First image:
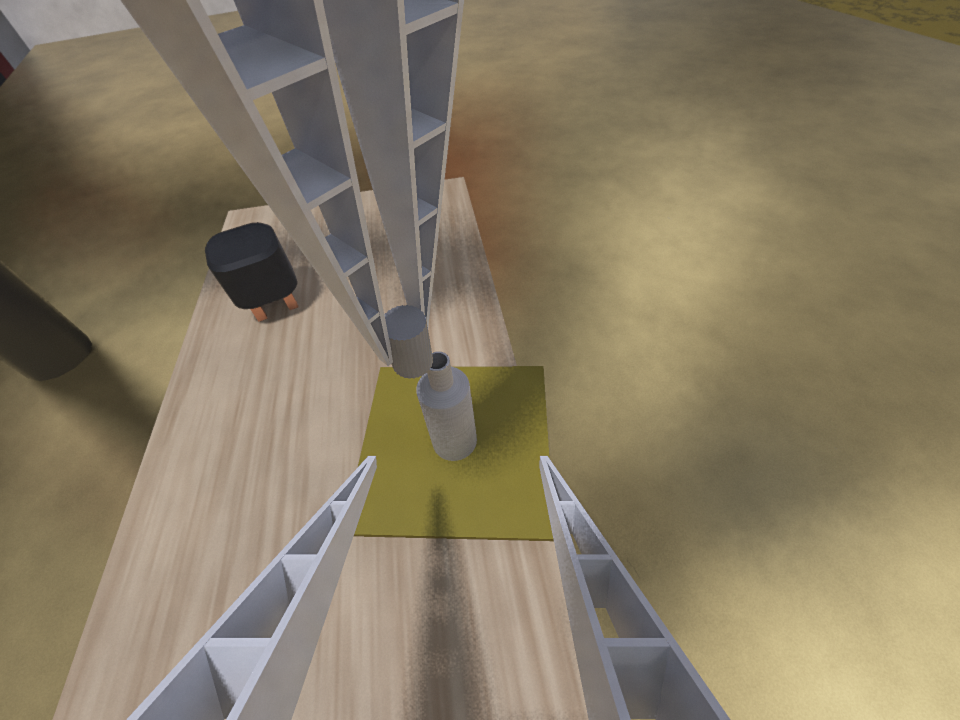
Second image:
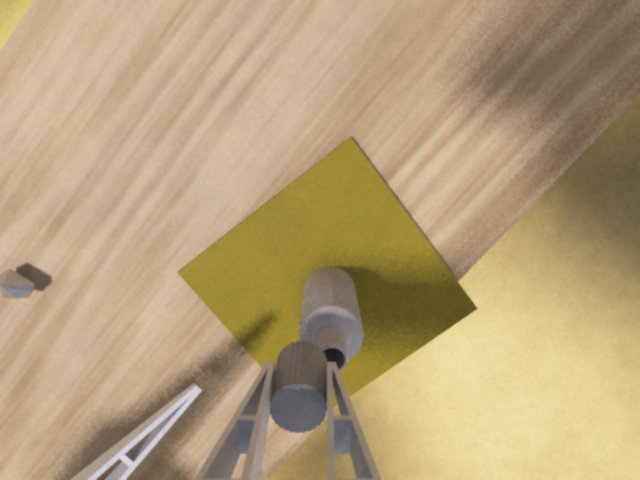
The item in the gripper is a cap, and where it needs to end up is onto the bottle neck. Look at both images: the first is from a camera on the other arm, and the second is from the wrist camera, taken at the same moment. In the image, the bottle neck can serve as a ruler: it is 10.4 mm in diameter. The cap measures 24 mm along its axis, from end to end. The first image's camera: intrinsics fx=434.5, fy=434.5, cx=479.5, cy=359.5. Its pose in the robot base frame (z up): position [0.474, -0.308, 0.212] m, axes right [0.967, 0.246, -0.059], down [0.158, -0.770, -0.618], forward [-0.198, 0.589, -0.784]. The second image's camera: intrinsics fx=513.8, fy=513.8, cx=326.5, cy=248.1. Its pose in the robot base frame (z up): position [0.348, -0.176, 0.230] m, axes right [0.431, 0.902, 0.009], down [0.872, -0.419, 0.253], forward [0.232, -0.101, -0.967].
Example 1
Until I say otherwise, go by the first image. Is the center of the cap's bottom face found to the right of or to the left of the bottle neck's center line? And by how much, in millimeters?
left, 9.5 mm

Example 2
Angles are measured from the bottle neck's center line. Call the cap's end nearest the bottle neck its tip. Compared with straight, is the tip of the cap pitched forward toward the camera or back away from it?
The tip is pitched back away from the camera.

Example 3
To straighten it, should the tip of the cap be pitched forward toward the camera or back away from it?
The tip should be pitched forward toward the camera.

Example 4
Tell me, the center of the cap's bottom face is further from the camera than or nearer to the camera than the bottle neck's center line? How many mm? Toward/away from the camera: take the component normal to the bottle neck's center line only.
nearer, 3.4 mm

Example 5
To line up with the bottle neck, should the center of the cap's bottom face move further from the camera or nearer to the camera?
further

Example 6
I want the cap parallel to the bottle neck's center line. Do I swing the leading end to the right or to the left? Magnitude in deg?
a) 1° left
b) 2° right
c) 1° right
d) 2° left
b

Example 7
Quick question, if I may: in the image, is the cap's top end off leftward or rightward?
It is off 2° rightward.
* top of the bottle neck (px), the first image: [437, 360]
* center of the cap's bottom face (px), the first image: [412, 361]
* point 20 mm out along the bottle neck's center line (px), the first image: [429, 328]
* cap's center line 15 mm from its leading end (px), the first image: [406, 337]
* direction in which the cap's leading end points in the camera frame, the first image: [0.01, 0.58, 0.82]
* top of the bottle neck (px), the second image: [332, 359]
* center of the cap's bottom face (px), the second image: [302, 363]
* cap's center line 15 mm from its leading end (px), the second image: [299, 390]
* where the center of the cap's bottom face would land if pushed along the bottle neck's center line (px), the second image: [303, 352]
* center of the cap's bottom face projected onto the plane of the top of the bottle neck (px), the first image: [415, 372]

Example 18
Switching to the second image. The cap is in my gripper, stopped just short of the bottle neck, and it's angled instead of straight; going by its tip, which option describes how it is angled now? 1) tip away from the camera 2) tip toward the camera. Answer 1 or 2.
2

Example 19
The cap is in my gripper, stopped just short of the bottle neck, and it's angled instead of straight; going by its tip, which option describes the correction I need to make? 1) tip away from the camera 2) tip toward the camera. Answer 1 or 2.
1
